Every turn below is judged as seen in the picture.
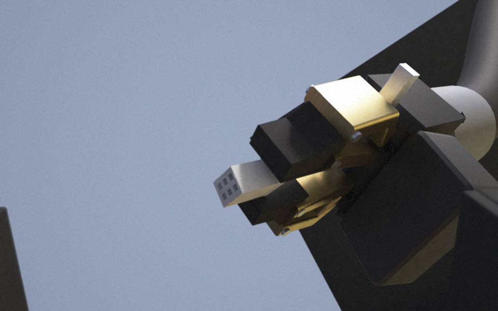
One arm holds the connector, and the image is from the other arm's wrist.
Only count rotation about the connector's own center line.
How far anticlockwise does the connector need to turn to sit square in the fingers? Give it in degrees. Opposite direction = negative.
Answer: 17

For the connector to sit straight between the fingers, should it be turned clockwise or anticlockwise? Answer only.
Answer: anticlockwise
